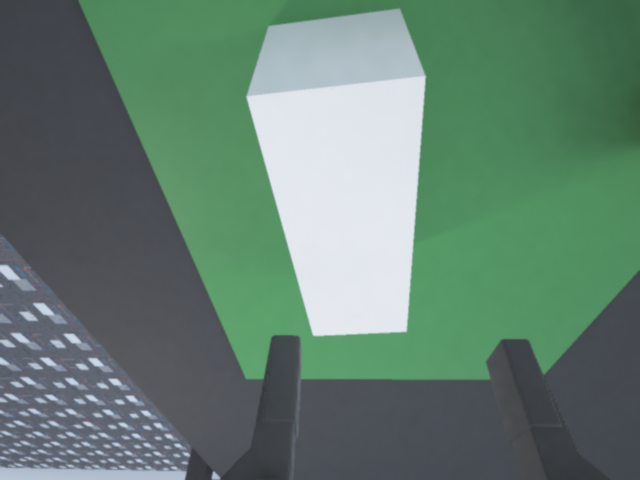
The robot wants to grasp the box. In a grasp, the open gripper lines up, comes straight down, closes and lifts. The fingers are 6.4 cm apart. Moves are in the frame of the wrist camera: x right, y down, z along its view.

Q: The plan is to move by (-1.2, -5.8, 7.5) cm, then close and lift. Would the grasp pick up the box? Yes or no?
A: Yes

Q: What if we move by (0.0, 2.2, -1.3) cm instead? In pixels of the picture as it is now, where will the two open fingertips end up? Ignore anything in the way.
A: (299, 433) and (511, 437)

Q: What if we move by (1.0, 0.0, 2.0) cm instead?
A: (329, 332) and (494, 335)

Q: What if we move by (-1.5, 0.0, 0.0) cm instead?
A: (257, 347) and (447, 350)

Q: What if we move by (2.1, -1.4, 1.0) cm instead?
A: (359, 302) and (536, 304)
